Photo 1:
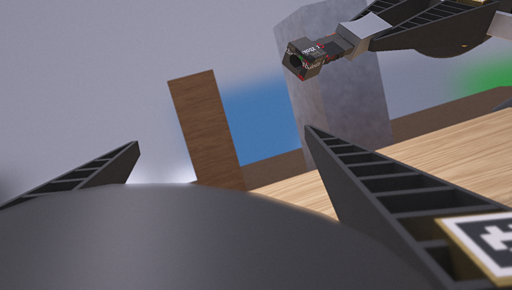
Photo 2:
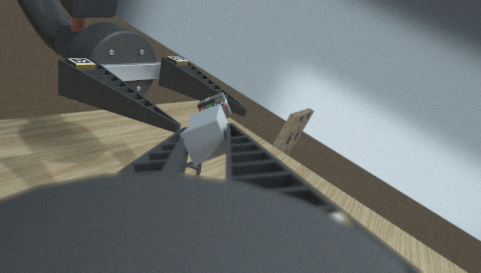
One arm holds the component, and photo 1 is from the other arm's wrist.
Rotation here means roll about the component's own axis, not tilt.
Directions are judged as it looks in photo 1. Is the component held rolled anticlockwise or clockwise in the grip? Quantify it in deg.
Clockwise, 16.1°

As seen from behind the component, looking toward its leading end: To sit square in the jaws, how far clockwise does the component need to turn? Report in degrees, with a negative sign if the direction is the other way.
16.1

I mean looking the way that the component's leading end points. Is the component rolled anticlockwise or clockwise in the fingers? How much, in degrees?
Anticlockwise, 16.1°
